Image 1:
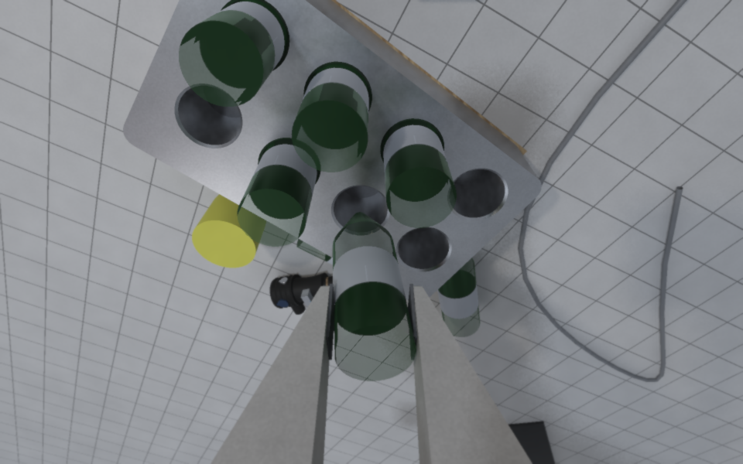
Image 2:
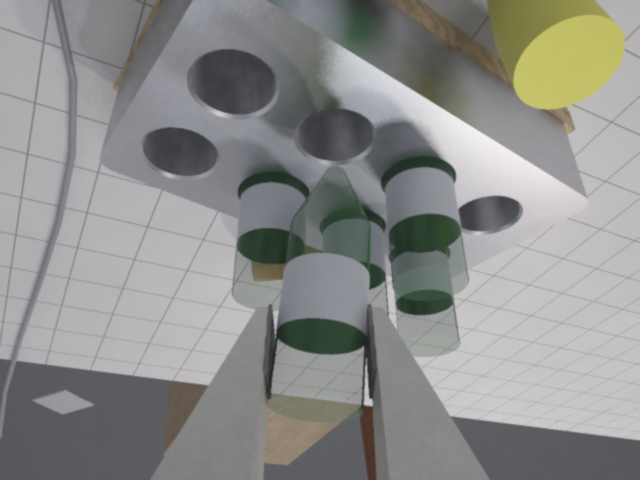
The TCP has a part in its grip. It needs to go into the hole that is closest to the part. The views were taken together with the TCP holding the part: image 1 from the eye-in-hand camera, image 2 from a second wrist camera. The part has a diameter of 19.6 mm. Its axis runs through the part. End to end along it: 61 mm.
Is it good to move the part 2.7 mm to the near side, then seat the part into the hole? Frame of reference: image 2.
No. Tilt the part's tail end 5 deg right, pivoting on its tip. Then make that move, and slide it straight in.
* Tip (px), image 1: (359, 217)
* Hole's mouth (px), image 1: (360, 211)
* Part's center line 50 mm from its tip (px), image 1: (371, 320)
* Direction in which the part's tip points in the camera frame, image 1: [-0.08, -0.56, 0.83]
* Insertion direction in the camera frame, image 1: [0.00, -0.56, 0.83]
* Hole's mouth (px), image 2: (335, 138)
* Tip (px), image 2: (335, 172)
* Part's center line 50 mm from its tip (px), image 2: (319, 355)
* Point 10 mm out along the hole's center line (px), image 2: (335, 167)
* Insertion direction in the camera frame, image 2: [0.00, -0.84, 0.54]
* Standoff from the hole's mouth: 9.1 mm
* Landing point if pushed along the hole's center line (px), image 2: (335, 145)
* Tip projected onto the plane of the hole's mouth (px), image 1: (360, 204)
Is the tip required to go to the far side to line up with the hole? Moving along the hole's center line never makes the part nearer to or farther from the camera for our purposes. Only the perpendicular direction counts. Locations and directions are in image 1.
Yes
